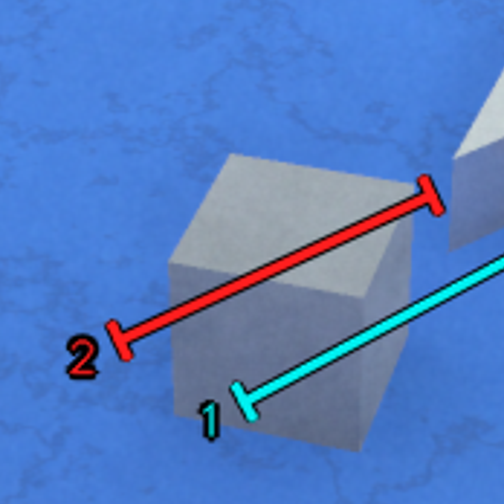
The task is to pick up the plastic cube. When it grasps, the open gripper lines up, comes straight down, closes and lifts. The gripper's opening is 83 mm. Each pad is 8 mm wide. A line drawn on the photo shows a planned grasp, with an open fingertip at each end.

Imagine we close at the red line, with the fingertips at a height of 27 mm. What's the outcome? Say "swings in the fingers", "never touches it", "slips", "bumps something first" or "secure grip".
secure grip
